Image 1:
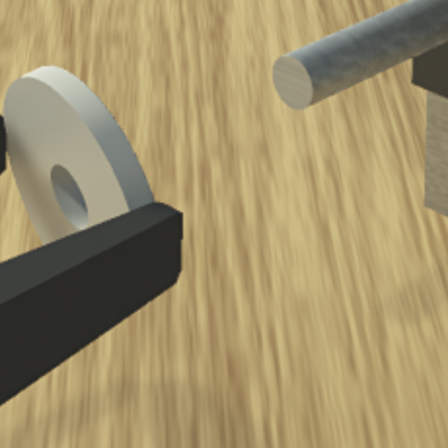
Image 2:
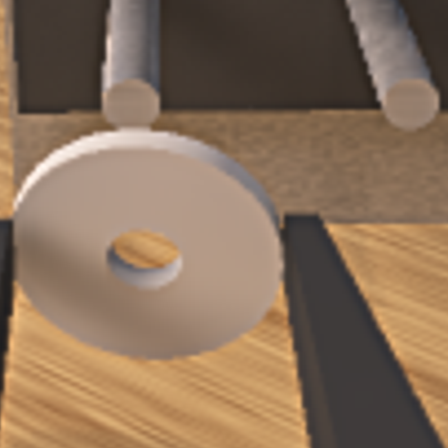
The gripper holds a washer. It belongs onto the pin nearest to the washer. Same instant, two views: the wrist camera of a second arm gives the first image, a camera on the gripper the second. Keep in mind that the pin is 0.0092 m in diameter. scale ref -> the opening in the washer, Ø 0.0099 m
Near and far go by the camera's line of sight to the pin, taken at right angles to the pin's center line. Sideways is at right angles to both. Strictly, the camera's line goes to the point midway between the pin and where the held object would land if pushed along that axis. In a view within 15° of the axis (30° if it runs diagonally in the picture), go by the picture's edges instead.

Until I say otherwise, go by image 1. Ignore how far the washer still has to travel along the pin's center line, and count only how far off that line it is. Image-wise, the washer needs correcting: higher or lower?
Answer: Higher

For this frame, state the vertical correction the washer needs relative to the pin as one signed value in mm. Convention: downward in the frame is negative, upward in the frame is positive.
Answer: +1.5 mm

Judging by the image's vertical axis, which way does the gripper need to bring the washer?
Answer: Up

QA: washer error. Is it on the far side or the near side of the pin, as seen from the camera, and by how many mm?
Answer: Near side, 2.4 mm

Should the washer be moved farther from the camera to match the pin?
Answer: Yes

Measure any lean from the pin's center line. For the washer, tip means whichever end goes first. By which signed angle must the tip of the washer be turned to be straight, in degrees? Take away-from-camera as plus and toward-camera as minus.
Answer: +10°

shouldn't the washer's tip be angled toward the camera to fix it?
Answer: no

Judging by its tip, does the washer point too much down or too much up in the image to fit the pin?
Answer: up

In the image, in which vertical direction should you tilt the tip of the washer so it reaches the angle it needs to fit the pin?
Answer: Down
